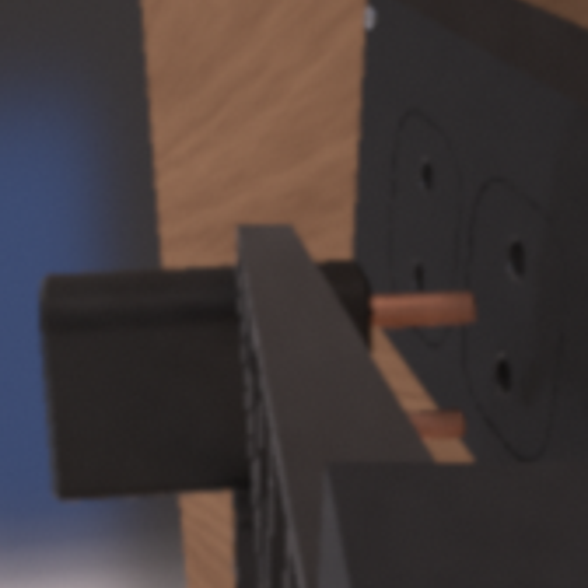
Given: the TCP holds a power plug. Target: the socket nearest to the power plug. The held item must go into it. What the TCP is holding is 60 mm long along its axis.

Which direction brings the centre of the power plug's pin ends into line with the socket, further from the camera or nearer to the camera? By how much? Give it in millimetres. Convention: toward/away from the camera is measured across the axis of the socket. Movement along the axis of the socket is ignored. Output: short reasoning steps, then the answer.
Tip at (467, 366), socket at (508, 318)
Gap along the axis ≈ 7.5 mm
Pushed straight in, it lands at (516, 361)
Its miss has a component of 2.7 px nearer to the camera
Scale that way ≈ 2.93 px/mm
Offset = 2.7 / 2.93 = 0.9 mm
=> 0.9 mm further
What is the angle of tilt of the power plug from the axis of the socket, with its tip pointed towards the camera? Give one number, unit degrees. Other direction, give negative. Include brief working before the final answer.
If it were straight, the power plug would be seen about 68° from end-on
It's seen about 73° from end-on
Its rear end leans 73 - 68 = 5° further from the camera, so its tip points nearer to the camera
=> 5
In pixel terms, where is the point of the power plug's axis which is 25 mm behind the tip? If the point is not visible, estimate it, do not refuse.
(294, 375)
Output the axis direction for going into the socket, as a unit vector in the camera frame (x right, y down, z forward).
[0.99, -0.07, 0.16]
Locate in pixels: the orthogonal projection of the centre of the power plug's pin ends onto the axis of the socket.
(459, 322)
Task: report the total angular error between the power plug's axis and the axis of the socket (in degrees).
6
